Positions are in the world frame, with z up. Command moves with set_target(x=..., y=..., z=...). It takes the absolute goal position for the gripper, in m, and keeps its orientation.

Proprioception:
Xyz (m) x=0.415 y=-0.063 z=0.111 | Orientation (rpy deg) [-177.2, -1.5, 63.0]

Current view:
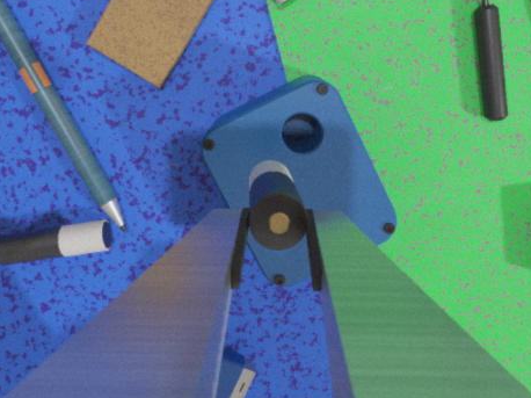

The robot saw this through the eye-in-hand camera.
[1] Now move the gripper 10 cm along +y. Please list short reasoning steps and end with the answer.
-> Now at x=0.415 y=-0.063 z=0.111
Move by x=0.000 y=0.100 z=0.000
x: 0.415 + 0.000 = 0.415
y: -0.063 + 0.100 = 0.037
z: 0.111 + 0.000 = 0.111
Answer: set_target(x=0.415, y=0.037, z=0.111)
